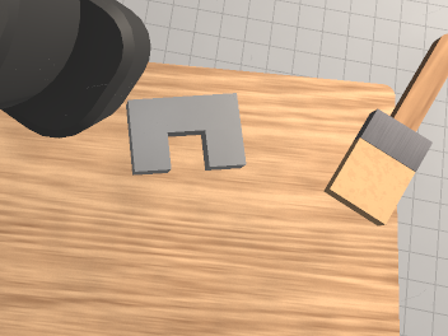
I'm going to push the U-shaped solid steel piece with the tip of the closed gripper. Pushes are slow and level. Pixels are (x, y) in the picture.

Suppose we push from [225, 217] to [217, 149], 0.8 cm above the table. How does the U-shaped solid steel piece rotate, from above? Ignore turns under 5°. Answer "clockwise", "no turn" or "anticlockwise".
anticlockwise
